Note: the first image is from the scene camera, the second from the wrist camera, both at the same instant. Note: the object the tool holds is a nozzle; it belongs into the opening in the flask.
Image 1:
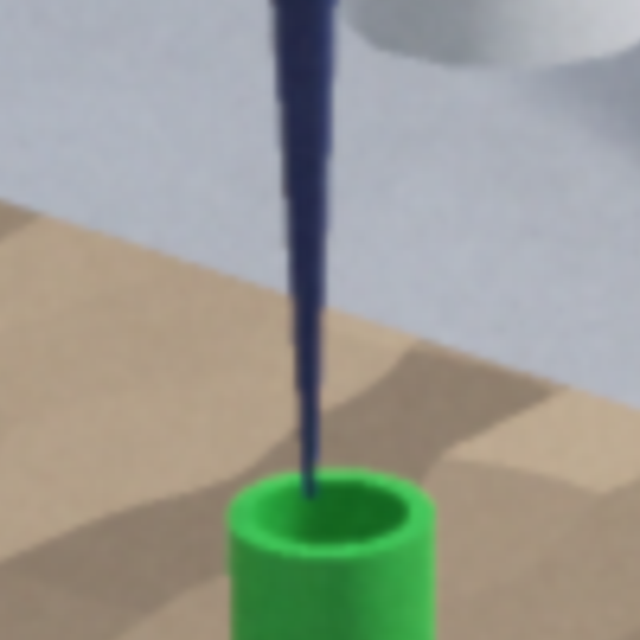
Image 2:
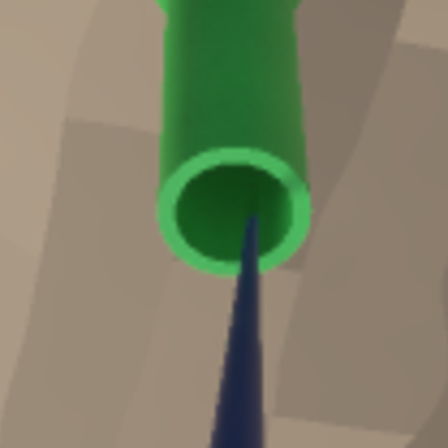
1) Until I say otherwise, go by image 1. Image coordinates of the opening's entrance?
(330, 512)
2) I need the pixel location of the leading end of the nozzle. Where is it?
(309, 494)
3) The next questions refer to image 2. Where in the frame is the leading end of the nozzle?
(252, 219)
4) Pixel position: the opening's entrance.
(234, 213)
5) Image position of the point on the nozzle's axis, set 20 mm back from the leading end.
(245, 323)
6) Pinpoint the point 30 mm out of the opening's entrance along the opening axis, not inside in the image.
(238, 398)
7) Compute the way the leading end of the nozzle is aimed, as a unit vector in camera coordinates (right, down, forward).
[0.06, -0.45, 0.89]
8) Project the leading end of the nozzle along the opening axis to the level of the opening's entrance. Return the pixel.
(252, 214)
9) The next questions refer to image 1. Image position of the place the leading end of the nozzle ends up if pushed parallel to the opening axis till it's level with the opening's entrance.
(310, 507)
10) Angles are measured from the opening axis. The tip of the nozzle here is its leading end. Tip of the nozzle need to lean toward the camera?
Yes
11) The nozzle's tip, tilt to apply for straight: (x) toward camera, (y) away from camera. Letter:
x
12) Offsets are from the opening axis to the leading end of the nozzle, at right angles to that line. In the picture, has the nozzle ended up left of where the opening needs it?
Yes
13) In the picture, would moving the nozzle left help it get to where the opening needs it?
No
